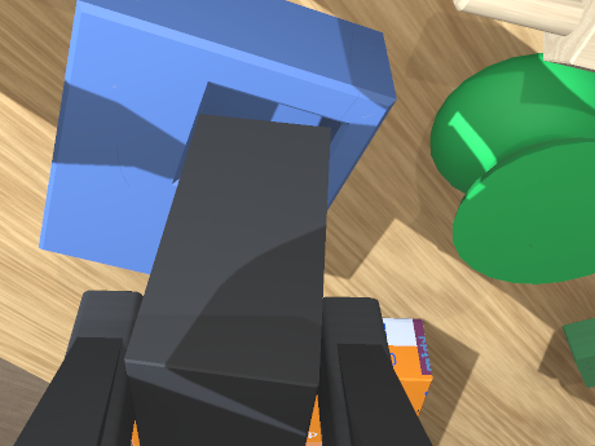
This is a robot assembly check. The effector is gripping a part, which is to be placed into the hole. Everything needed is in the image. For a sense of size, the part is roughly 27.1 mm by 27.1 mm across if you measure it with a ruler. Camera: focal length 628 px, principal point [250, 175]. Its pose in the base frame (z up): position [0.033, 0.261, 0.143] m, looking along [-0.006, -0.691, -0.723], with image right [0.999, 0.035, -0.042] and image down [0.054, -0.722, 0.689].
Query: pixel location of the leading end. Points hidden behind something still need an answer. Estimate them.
[261, 168]

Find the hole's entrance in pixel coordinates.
[256, 155]

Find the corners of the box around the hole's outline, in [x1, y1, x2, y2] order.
[177, 87, 342, 213]

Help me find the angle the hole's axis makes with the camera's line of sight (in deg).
41.8°

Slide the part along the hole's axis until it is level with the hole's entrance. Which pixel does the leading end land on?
[263, 133]

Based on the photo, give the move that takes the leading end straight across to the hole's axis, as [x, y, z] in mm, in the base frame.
[-1.3, -7.2, 0.0]

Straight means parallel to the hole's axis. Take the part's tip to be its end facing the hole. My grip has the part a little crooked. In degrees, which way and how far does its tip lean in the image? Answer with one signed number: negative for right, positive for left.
-4.7°

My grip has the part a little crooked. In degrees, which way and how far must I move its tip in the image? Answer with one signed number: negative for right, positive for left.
4.7°

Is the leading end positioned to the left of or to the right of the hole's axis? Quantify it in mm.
right, 1.4 mm

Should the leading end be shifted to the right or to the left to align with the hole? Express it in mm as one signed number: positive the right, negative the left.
-1.4

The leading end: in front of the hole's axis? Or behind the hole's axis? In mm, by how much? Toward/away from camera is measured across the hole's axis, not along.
in front, 7.2 mm

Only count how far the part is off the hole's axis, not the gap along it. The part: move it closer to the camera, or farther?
Farther

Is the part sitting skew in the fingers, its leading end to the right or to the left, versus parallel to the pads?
right

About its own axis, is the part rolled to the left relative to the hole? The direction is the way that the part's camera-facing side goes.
yes

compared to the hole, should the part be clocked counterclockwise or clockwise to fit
clockwise

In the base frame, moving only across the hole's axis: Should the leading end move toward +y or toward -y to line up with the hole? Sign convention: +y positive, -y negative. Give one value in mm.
-7.2

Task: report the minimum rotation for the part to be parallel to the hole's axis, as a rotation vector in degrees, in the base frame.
[1, 5, 0]

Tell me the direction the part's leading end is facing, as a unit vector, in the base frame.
[0.08, -0.02, -1.00]

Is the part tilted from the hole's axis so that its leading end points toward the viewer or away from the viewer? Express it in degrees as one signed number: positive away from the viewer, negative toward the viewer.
1.3

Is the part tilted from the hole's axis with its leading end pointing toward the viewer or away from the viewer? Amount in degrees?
away, 1.3°

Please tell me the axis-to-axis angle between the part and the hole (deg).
4.8°
